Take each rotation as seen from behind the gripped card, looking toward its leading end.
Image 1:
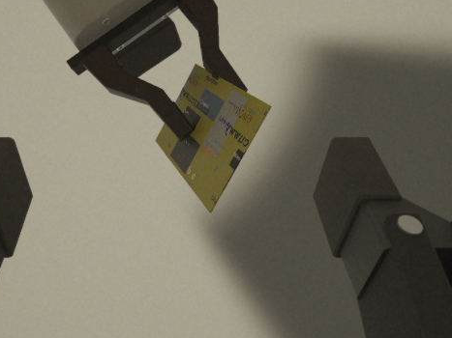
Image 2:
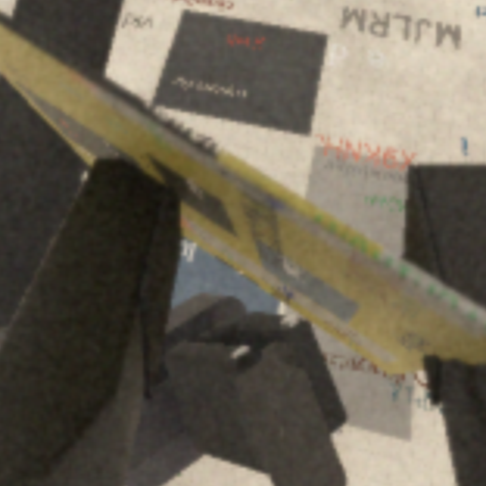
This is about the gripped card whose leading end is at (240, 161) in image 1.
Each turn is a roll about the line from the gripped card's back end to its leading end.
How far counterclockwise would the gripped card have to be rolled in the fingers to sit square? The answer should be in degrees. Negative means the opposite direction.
29
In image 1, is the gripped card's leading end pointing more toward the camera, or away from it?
Toward
